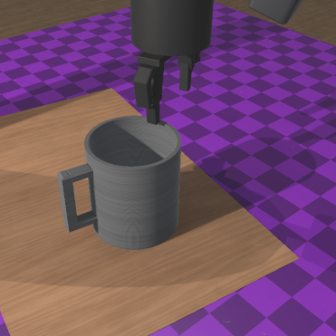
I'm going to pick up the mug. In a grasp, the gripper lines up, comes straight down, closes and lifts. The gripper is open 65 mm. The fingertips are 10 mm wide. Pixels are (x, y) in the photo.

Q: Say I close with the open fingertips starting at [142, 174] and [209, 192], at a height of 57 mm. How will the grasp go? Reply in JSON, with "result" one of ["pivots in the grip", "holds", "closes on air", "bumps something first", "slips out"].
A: {"result": "holds"}
